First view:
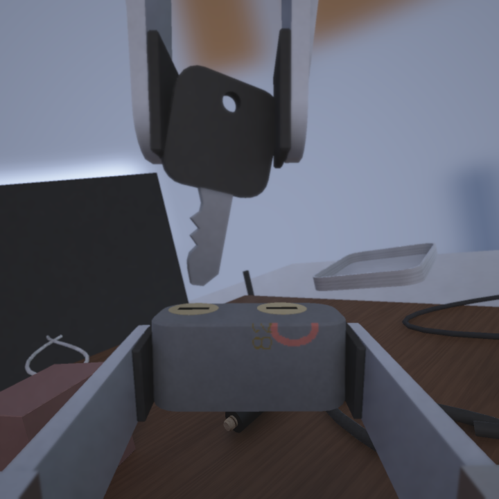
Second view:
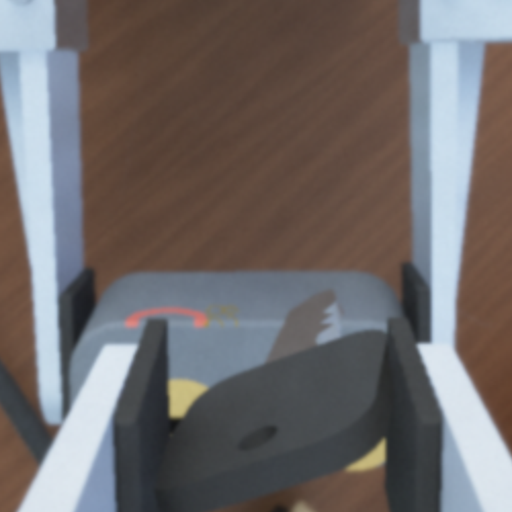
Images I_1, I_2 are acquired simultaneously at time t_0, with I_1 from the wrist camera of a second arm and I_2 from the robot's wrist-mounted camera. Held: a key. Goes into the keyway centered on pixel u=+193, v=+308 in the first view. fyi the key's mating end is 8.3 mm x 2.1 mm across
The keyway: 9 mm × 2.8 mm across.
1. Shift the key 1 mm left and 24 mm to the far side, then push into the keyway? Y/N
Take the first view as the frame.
No. Tilt the key's tail end 11° left, pivoting on its tip. Turn it 24° clockwise, as seen from its tail end. Then make that move, and slide it straight in.
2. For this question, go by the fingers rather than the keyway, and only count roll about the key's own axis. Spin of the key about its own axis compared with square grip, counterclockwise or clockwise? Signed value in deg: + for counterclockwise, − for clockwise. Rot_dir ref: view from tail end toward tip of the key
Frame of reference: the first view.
24
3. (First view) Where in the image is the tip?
(196, 284)
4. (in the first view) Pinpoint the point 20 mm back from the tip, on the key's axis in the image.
(213, 192)
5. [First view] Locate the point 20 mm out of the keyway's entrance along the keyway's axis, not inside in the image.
(192, 239)
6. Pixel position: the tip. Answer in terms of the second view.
(325, 299)
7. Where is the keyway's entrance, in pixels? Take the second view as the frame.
(355, 424)
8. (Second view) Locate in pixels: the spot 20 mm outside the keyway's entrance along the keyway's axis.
(368, 502)
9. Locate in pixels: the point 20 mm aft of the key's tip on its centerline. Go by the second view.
(299, 364)
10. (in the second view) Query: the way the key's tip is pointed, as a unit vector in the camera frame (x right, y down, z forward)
[0.20, -0.19, 0.96]
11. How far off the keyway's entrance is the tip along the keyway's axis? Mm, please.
11 mm
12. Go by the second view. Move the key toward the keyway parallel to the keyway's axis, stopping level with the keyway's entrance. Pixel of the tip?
(321, 271)
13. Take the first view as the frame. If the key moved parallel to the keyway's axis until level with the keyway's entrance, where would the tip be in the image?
(197, 334)
